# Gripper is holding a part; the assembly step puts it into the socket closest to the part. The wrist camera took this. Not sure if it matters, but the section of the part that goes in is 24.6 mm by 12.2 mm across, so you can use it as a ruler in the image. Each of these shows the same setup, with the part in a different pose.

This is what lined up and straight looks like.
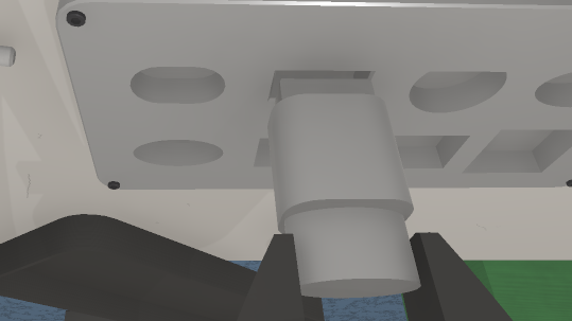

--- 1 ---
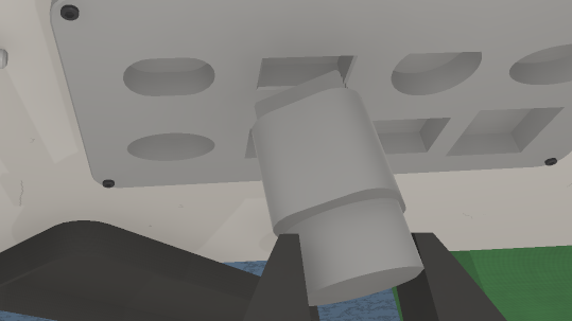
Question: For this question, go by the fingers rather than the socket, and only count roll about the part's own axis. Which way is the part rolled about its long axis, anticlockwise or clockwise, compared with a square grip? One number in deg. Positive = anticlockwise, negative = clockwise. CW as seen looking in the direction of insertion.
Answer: 30
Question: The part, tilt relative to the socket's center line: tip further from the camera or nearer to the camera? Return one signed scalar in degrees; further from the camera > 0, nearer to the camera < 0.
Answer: 1
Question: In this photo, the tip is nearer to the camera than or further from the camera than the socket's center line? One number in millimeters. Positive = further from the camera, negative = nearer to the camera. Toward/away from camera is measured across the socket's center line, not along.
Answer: -1
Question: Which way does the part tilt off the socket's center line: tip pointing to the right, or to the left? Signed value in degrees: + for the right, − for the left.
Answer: -3
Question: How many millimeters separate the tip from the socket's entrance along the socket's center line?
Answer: 8 mm

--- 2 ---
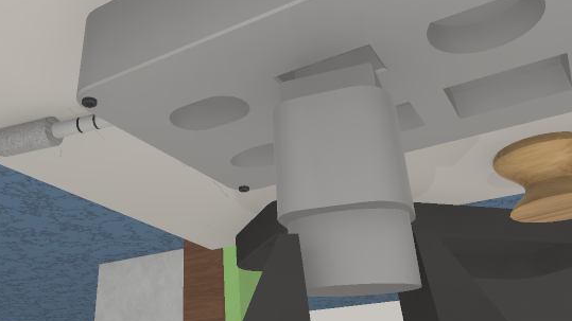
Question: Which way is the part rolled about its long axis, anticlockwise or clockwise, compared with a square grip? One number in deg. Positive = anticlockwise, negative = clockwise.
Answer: 29
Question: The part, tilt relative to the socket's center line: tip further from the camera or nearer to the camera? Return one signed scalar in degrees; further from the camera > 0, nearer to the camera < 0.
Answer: -1
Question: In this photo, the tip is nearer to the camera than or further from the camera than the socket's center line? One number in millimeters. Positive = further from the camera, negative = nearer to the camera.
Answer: 0
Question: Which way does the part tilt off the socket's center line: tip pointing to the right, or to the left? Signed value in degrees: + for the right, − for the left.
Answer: 2
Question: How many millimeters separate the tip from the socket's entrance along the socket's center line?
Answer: 3 mm

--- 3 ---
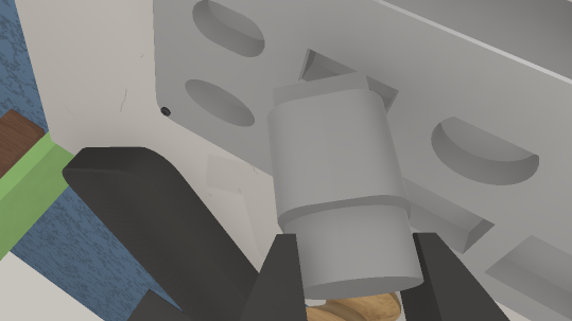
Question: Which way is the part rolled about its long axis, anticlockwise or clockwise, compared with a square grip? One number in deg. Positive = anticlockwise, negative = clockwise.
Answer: 20
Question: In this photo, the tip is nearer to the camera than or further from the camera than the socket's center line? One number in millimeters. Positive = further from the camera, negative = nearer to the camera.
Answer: -2
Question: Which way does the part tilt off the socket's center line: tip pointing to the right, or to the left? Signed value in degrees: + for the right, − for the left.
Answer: -34
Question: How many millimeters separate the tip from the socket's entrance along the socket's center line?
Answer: 8 mm

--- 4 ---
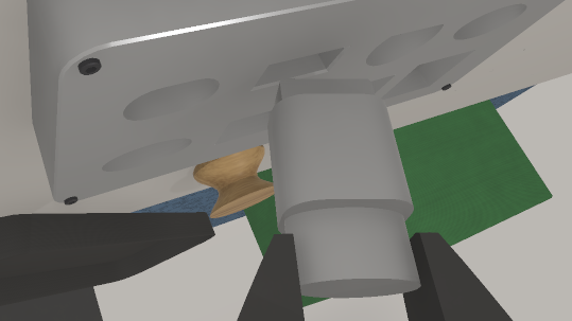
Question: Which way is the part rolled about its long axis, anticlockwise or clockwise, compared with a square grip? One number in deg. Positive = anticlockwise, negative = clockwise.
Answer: 0
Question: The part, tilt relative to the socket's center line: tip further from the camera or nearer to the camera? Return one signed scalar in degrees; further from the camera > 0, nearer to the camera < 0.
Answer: 19
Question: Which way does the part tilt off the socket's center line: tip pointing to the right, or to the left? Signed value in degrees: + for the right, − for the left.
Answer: 14
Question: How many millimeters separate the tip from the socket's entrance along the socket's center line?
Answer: 8 mm
